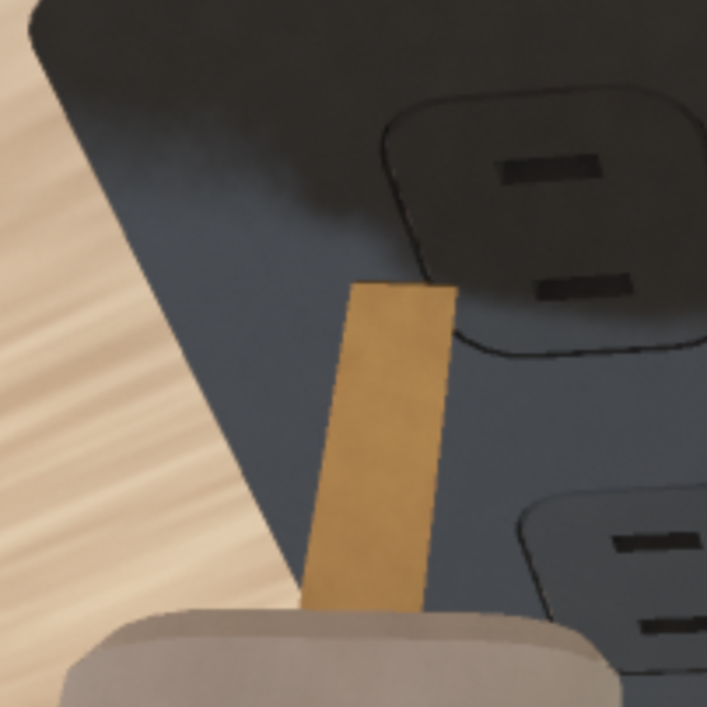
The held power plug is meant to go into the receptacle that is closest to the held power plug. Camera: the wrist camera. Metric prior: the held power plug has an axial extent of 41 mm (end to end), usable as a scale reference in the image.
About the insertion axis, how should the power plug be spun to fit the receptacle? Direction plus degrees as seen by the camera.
CCW 17.6°
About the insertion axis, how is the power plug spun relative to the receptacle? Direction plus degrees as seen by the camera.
CW 17.6°
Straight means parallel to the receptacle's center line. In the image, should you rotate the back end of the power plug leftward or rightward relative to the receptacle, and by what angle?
Leftward, 5.0°
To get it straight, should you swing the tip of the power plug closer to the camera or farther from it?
farther
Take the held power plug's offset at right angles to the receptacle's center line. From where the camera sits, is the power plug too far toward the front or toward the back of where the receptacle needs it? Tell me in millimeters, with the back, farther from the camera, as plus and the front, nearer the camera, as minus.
-1.7 mm
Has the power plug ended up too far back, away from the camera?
No
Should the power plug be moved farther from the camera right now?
Yes
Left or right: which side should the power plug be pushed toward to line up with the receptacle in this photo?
right
